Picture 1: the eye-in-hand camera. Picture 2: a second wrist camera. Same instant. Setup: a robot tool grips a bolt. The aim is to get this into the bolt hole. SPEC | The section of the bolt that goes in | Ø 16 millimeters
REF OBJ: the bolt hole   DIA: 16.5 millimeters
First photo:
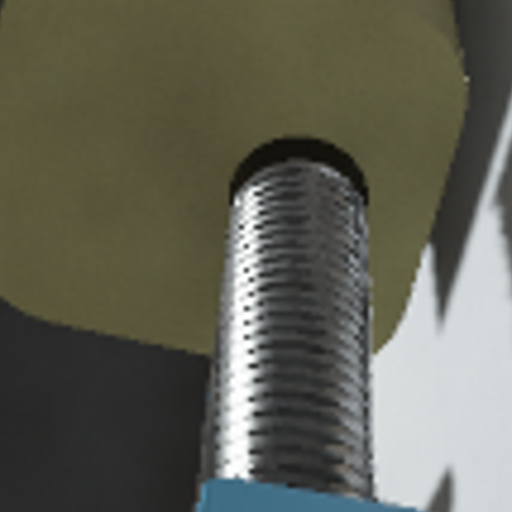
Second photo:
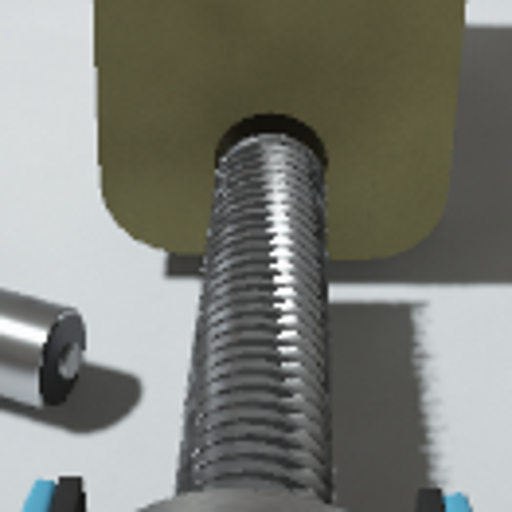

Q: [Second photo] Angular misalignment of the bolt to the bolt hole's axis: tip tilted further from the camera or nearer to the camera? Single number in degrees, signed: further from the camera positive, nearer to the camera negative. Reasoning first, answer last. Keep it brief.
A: Tip at (270, 180)
50 mm back along its center line: (257, 412)
If it were straight, that would be at (260, 413)
The difference has a component of 0.4 px nearer to the camera
At about 6.86 px/mm, that's 0.4 / 6.86 = 0.1 mm
Its back end leans asin(0.1 / 50) = 0° that way
Final answer: 0
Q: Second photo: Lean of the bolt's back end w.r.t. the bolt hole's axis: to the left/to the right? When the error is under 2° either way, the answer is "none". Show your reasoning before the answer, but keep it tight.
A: Tip at (270, 180)
50 mm back along its center line: (257, 412)
If it were straight, that would be at (260, 413)
The difference has a component of 3.1 px to the left
At about 9.32 px/mm, that's 3.1 / 9.32 = 0.3 mm
Its back end leans asin(0.3 / 50) = 0° that way
Final answer: none
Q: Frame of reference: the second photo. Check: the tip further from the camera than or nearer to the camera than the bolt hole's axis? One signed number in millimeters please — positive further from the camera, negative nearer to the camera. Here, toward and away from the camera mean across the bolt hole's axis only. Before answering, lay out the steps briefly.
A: The second photo: tip at (270, 180), bolt hole at (271, 163)
The first photo: tip at (299, 216), bolt hole at (298, 197)
Let g be the gap along the axis, d the offset away from the second photo's camera, and s the offset to the right in the second photo
s ≈ 0.0 mm
In the second photo it looks 2.4 mm out along the axis: 0.5 g + 0.87 d = 2.4
In the first photo it looks 0.2 mm across the axis (right is positive): 0.98 d + 0.19 s = 0.2
Solving: g = 4.4 mm, d = 0.2 mm
Final answer: 0.2
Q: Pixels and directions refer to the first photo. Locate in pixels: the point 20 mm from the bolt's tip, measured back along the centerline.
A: (294, 313)
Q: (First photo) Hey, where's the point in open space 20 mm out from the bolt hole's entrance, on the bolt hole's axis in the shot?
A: (294, 288)
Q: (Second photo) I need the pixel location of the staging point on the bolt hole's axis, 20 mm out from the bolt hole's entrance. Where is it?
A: (267, 238)
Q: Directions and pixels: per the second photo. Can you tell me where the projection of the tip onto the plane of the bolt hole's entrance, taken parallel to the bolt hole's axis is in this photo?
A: (271, 164)
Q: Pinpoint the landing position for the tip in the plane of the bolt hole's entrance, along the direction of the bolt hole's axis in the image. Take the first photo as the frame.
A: (300, 197)
